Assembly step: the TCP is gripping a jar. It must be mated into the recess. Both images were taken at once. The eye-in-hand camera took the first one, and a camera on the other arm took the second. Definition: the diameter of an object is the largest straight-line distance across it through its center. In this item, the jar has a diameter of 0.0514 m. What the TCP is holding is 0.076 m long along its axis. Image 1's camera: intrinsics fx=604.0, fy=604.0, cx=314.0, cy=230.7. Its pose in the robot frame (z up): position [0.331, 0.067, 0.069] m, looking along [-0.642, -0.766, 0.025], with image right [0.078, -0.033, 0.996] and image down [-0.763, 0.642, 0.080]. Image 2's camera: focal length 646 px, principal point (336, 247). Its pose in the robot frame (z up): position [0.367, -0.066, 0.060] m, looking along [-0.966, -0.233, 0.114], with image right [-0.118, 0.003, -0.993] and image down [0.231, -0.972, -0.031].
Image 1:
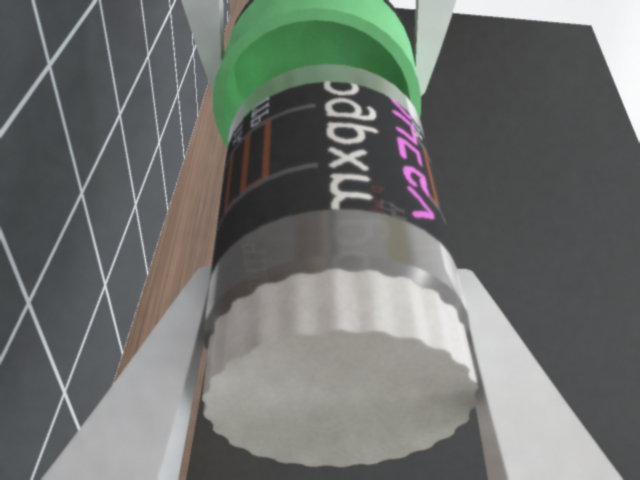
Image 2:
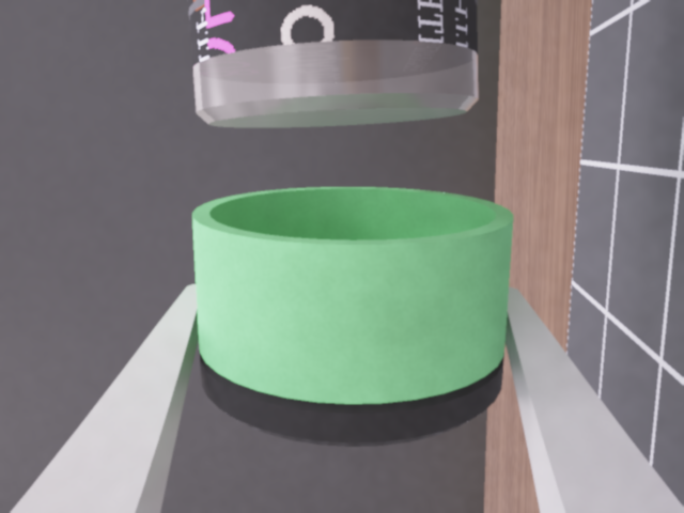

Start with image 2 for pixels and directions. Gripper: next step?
Swing the jar's back end 3° right and 6° toward the camera, pivoting on its leading end. Shift the jar 2.9 mm right and 1.0 mm toward the camera. Then push it straight in.
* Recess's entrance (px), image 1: (316, 112)
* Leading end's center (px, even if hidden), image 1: (325, 146)
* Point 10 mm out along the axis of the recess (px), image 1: (315, 130)
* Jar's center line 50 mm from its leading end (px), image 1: (333, 293)
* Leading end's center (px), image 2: (337, 119)
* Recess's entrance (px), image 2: (352, 209)
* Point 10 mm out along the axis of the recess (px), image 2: (352, 156)
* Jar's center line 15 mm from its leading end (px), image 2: (333, 36)
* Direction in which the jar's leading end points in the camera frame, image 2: [0.05, 0.99, 0.13]
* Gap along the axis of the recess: 16.8 mm
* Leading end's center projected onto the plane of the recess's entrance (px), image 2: (337, 208)
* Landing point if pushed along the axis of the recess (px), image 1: (326, 115)
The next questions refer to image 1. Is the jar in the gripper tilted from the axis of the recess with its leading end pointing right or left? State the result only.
Left
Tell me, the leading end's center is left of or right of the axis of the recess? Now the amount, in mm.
Right, 2.9 mm
